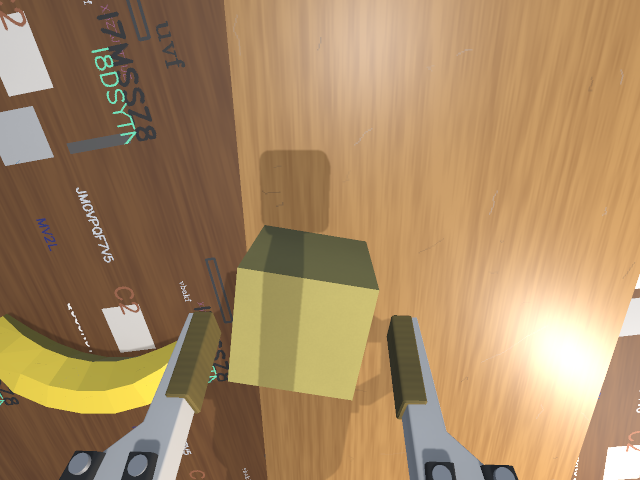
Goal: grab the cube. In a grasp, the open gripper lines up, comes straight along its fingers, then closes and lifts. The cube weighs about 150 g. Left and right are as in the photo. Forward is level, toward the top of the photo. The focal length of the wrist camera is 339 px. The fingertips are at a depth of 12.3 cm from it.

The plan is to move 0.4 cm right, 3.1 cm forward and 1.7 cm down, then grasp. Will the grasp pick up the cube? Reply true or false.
false
